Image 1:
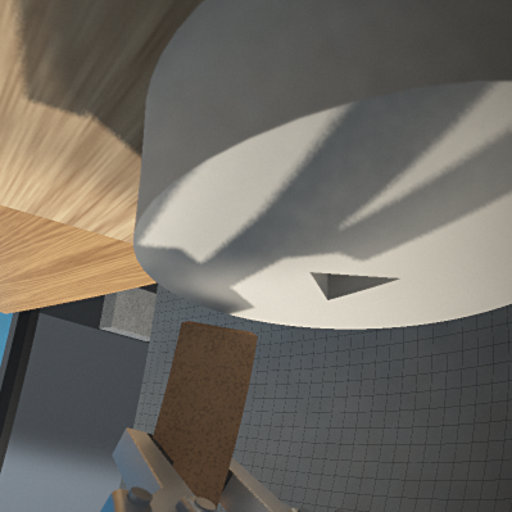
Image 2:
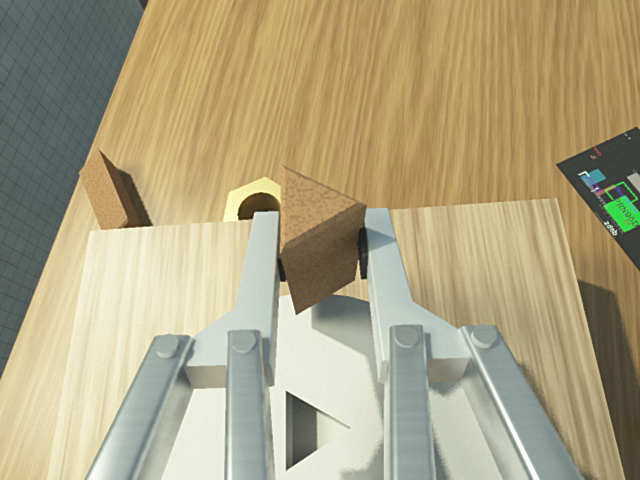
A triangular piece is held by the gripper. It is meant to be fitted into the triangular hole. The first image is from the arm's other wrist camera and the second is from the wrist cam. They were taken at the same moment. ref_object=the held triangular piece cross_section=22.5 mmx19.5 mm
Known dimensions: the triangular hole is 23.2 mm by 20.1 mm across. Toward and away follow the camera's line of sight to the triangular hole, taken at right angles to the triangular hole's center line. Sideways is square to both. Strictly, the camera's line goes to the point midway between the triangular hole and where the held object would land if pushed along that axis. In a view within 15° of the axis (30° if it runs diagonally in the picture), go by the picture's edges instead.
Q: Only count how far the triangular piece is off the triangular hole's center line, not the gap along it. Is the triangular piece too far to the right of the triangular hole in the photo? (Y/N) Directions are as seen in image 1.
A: N

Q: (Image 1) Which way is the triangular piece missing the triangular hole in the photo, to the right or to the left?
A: It's missing it to the left.

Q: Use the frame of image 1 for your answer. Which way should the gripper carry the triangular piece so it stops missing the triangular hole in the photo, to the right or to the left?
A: It should carry it to the right.

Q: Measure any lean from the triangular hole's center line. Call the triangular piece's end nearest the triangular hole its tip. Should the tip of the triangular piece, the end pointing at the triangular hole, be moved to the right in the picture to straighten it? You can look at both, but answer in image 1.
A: No

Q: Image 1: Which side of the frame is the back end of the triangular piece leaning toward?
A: Left

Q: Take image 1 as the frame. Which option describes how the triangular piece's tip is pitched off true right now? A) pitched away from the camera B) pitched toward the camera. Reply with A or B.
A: A

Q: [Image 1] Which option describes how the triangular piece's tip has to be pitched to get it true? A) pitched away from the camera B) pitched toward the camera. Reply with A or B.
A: B

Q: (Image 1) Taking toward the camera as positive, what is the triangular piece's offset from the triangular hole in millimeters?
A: -29.6 mm

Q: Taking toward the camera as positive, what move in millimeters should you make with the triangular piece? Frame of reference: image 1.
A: 29.6 mm

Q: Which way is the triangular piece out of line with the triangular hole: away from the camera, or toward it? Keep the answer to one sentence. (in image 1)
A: It is out of line away from the camera.
